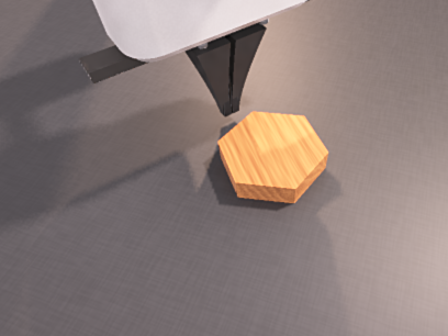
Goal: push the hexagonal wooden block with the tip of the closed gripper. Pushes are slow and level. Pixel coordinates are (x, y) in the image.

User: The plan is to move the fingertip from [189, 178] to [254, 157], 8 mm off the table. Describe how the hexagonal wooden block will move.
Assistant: It slides along with almost no turn.
